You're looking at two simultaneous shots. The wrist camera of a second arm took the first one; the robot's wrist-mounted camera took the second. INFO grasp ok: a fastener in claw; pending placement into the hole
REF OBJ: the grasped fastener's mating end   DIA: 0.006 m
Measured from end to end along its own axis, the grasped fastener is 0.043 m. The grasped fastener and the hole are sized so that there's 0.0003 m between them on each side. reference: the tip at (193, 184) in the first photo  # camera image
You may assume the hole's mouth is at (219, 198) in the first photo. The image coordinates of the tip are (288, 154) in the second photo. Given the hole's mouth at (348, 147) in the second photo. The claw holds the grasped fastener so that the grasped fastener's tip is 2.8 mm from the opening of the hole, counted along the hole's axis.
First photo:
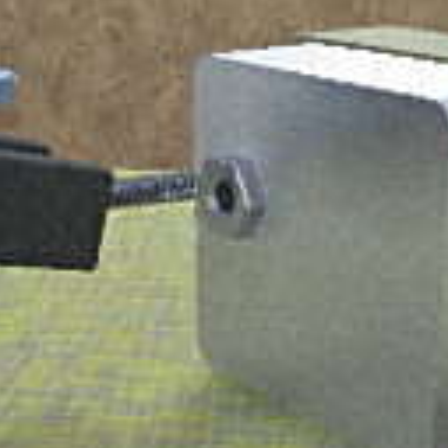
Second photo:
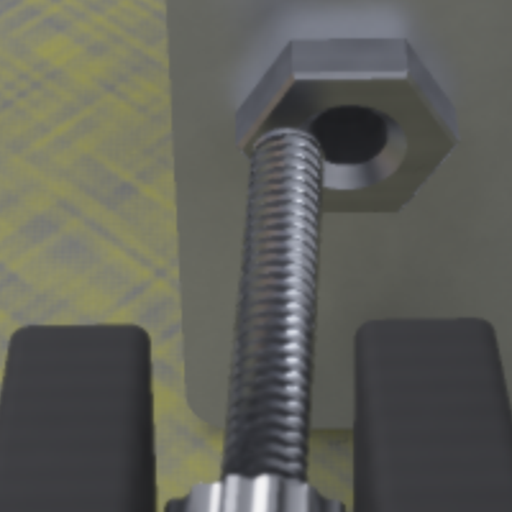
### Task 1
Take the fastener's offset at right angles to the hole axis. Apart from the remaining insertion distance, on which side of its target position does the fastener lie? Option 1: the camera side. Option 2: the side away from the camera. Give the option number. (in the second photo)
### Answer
1
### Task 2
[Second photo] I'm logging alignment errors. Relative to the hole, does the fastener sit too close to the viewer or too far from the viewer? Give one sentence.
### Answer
It sits too close to the viewer.
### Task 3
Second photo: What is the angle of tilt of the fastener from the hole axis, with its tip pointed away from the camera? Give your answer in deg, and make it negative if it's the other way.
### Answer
3
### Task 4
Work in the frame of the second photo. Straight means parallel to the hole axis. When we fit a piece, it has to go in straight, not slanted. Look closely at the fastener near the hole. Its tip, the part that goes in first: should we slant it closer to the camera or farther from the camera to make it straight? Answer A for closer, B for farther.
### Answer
A
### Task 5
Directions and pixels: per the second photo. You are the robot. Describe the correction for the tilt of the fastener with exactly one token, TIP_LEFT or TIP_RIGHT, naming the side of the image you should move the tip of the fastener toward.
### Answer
TIP_LEFT
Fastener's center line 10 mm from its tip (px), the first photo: (149, 189)
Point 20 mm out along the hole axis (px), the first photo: (134, 217)
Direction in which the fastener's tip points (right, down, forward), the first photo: [0.77, -0.07, 0.64]
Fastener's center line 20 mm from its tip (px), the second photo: (274, 336)
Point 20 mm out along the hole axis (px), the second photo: (361, 335)
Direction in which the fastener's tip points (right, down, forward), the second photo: [0.05, -0.62, 0.78]
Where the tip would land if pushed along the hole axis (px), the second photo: (287, 129)
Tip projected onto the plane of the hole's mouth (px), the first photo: (204, 182)
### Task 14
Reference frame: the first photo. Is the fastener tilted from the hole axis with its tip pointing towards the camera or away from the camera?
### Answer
Towards
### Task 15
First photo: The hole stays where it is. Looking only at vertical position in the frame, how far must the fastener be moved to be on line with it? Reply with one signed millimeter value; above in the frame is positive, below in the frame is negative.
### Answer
-3.7 mm
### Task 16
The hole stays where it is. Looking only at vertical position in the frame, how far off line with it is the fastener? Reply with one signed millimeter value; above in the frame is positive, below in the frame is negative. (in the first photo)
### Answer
+3.7 mm
